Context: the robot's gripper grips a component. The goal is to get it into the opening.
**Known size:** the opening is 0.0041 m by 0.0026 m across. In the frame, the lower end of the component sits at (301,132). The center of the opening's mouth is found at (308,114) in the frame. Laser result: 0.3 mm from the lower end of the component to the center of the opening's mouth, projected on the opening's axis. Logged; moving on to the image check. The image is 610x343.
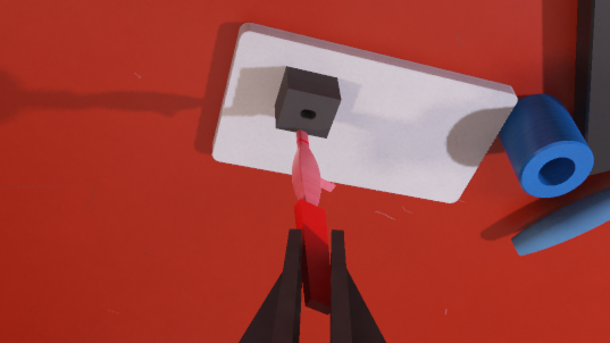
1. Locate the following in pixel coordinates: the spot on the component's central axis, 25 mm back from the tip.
(307,185)

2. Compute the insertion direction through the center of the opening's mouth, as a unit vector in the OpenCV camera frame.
[-0.09, -0.71, 0.69]

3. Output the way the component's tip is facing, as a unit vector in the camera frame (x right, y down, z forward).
[-0.08, -0.63, 0.77]

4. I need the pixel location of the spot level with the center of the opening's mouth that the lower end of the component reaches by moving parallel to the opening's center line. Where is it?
(301,132)

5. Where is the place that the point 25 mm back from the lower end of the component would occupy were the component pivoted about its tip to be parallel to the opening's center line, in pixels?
(307,194)

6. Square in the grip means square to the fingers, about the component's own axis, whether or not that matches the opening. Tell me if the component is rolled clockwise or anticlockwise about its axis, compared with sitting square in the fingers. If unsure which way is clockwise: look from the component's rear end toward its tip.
clockwise

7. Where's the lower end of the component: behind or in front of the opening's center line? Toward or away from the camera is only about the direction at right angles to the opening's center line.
behind

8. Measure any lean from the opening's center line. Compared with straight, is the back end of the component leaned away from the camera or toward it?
Toward the camera

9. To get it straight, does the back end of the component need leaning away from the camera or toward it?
Away from the camera
